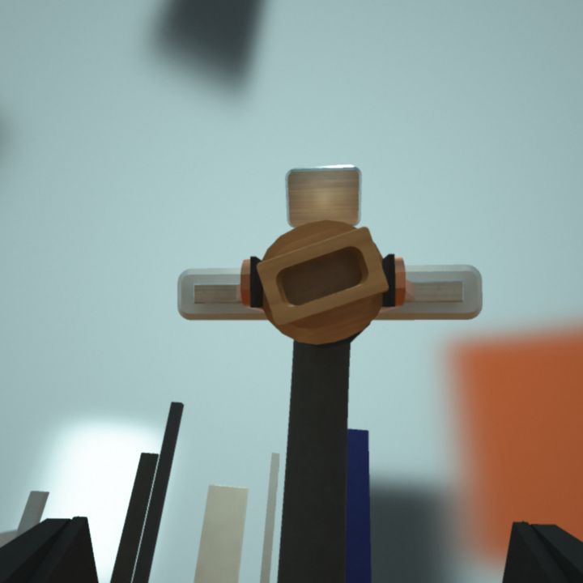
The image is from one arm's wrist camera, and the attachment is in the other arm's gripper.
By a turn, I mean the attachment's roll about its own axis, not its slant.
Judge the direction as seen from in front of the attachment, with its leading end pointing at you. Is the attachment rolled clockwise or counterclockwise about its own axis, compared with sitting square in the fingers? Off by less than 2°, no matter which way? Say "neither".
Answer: counterclockwise
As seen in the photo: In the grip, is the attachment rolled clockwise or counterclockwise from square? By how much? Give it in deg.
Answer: counterclockwise, 18°
